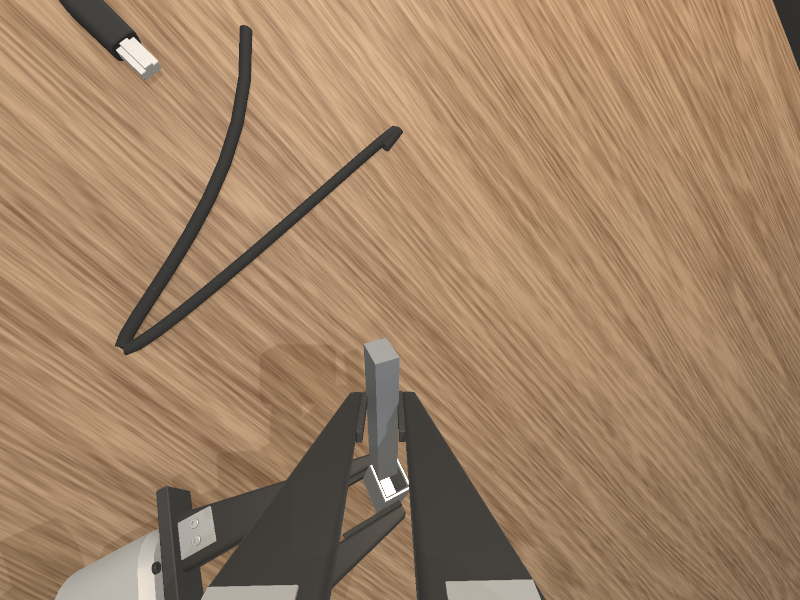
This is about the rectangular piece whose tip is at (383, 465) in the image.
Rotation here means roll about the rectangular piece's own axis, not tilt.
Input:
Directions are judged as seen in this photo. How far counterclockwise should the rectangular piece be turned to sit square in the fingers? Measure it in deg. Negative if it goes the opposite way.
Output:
-23

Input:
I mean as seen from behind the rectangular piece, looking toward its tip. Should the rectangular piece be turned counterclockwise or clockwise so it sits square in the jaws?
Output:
Clockwise

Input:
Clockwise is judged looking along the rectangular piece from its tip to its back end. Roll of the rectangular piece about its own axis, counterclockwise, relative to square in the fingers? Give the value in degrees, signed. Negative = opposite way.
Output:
-23
